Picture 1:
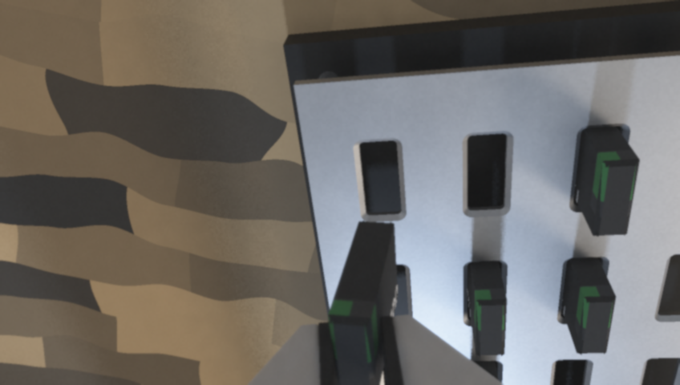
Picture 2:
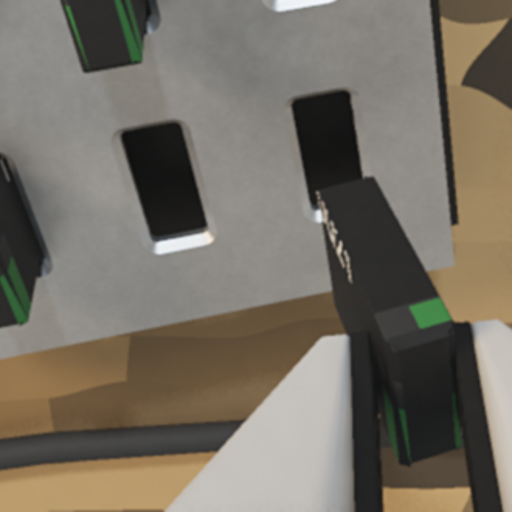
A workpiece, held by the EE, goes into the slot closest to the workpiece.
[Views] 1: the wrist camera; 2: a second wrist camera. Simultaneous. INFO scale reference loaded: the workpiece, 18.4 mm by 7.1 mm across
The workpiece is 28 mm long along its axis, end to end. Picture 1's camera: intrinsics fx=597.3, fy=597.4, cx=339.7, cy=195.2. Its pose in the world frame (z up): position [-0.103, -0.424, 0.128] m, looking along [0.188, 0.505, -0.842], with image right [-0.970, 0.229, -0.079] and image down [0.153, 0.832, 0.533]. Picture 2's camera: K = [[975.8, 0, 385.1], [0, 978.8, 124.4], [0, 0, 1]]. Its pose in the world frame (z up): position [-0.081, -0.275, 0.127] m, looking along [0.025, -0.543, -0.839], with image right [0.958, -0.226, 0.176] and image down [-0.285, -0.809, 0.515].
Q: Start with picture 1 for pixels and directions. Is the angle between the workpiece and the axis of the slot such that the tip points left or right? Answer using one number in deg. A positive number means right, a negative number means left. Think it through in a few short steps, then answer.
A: Tip at [379, 256]
20 mm back along its center line: [361, 327]
If it were straight, that would be at [376, 328]
The difference has a component of 15.3 px left
At about 5.76 px/mm, that's 15.3 / 5.76 = 2.7 mm
Its back end leans asin(2.7 / 20) = 8° that way, so its tip points right
So: 8
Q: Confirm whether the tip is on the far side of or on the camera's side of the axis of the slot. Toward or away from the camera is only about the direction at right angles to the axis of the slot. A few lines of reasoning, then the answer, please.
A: Picture 1: tip at [379, 256], slot at [380, 182]
Picture 2: tip at [351, 238], slot at [331, 157]
Let g be the gap along the axis, d the offset away from picture 1's camera, and s the offset to the right in picture 1
s ≈ 0.4 mm
In picture 1 it looks 15.1 mm out along the axis: 0.51 g + 0.86 d = 15.1
In picture 2 it looks 10.4 mm out along the axis: 0.56 g - 0.82 d - 0.13 s = 10.4
Solving: g = 23.8 mm, d = 3.5 mm
So: Far side
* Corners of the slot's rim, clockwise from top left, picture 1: [358, 144], [396, 142], [401, 216], [365, 218]
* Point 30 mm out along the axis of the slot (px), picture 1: [377, 263]
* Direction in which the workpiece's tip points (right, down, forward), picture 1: [0.21, -0.53, 0.82]
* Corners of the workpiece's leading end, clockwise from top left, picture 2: [319, 187], [368, 174], [381, 285], [335, 298]
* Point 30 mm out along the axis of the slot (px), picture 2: [363, 292]
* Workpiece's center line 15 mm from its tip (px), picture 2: [388, 317]
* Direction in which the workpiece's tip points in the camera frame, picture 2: [-0.30, -0.49, 0.82]
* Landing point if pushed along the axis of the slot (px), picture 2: [327, 137]
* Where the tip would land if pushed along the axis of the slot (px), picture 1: [381, 194]
